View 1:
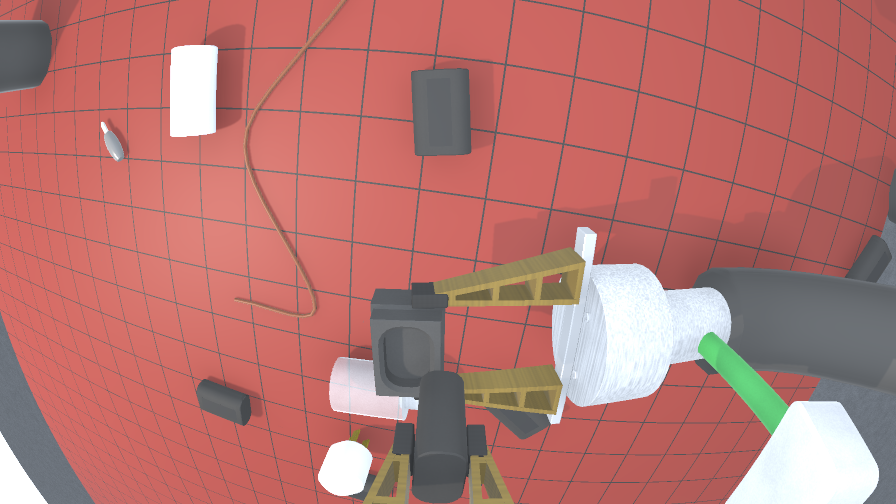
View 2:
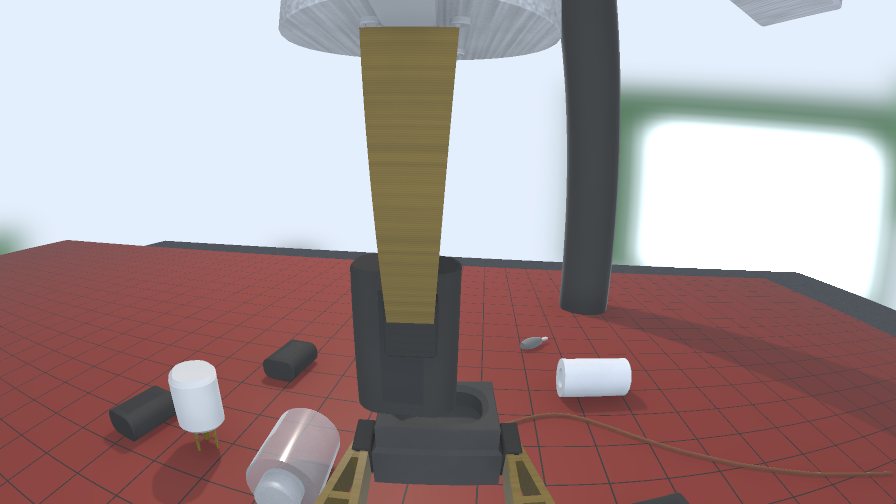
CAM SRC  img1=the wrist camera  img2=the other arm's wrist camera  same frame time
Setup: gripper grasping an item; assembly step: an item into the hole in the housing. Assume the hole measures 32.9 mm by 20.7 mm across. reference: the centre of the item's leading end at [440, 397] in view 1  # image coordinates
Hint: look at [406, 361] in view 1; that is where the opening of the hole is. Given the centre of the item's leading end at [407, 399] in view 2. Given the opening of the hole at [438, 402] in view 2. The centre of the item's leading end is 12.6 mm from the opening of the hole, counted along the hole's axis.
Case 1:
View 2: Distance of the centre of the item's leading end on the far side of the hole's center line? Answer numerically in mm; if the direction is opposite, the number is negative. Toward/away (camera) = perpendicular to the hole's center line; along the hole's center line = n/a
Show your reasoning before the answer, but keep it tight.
View 2: leading end at [407, 399], hole at [438, 402]
View 1: leading end at [440, 397], hole at [406, 361]
Let g be the gap along the axis, d the offset away from view 2's camera, and s the offset to the right in view 2
s ≈ -10.3 mm
In view 2 it looks 0.9 mm out along the axis: 0.8 g + 0.6 d + 0.02 s = 0.9
In view 1 it looks 16.6 mm across the axis (right is positive): -0.98 d - 0.18 s = 16.6
Solving: g = 12.7 mm, d = -15.0 mm
=> -15.0

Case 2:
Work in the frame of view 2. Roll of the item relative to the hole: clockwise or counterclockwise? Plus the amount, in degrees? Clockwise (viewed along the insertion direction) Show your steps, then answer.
Across its leading end, its midline runs from [362, 394] to [454, 402]
Matched to the hole, that would run from [362, 396] to [454, 400]
So it's rolled about 4° clockwise
=> clockwise, 4 degrees

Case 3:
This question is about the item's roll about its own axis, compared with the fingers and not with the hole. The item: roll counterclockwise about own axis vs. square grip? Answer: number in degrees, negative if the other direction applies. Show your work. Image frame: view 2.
Across its leading end, its midline runs from [362, 394] to [454, 402]
Square in the fingers, that would run from [362, 396] to [454, 400]
So it's rolled about 4° clockwise
=> -4

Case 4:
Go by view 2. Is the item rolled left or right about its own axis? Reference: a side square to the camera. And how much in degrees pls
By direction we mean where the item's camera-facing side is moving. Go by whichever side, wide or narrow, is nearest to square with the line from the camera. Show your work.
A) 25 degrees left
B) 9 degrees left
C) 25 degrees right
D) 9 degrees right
Across its leading end, its midline runs from [362, 394] to [454, 402]
Square to the camera, that would run from [361, 398] to [453, 398]
So it's rolled about 9° left
=> B
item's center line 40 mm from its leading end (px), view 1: [439, 468]
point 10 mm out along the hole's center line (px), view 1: [404, 375]
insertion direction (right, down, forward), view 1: [-0.01, -0.35, 0.94]
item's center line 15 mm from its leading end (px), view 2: [407, 359]
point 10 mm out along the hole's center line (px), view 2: [438, 380]
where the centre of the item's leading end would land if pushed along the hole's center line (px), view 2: [408, 428]
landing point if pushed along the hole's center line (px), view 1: [440, 379]

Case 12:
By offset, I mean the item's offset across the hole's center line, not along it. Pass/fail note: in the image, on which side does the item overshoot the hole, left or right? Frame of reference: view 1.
Right

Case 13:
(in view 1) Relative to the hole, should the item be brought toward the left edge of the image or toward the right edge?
It should be brought toward the left edge.
